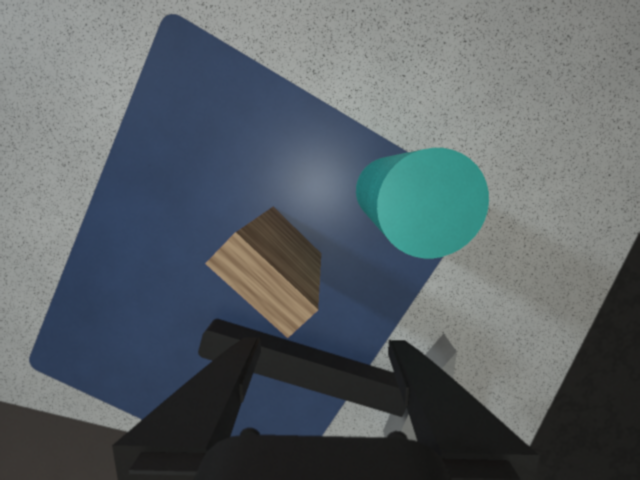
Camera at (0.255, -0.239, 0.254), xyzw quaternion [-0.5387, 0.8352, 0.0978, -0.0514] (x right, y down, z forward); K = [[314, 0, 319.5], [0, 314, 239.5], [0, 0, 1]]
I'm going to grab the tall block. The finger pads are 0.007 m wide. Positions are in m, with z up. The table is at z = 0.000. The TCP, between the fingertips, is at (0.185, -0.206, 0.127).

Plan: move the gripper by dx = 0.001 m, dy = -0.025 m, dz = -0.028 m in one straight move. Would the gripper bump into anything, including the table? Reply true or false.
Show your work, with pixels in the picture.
Path of the gripper's tip: (324, 345) to (367, 297)
Height above the table: 0.127 m to 0.099 m
After 0.026 m, a finger hits the tall block at (298, 304).
Answer: true
